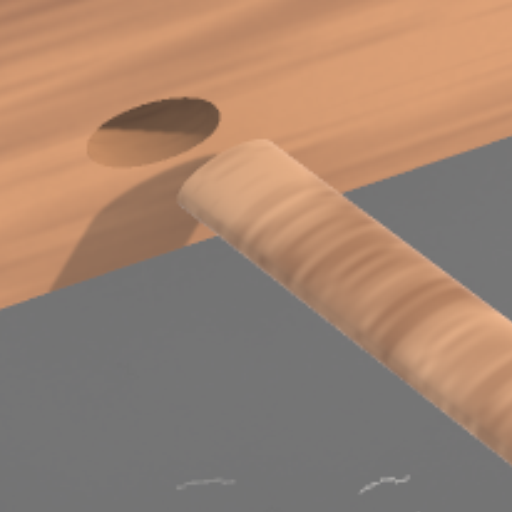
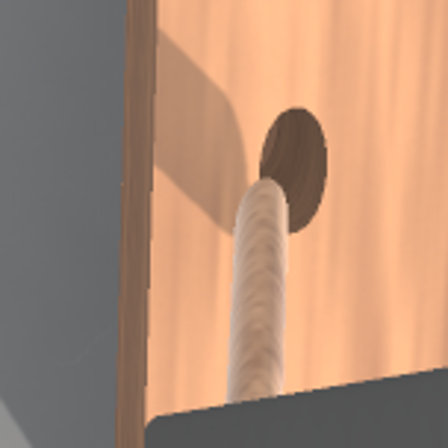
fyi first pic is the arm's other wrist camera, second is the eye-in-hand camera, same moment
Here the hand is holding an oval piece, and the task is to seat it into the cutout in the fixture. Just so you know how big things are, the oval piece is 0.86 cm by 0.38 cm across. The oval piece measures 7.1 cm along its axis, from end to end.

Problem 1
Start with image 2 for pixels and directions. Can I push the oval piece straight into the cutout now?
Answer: No. Tilt the oval piece's back end 4.9° right and 21.2° up in the image, pivoting on its tip. Move the oval piece 2.3 mm right and 3.8 mm up in the image. Then guide it straight in.
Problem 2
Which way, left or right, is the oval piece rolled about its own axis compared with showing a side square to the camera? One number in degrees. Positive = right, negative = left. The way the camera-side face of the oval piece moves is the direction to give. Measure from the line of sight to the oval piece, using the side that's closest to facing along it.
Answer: 3.0
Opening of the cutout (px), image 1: (154,132)
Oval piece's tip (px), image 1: (225,173)
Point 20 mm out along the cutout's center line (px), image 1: (225,287)
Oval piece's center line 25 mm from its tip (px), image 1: (450,345)
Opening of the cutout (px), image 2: (293,170)
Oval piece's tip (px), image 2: (261,226)
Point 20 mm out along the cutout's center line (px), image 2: (332,216)
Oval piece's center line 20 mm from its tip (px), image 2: (255,373)
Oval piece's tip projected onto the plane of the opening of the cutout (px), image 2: (254,218)
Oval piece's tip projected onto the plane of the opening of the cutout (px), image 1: (212,146)
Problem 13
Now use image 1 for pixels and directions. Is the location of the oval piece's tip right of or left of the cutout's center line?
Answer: Right
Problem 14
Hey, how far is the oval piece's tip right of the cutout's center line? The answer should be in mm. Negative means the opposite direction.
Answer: 3.4
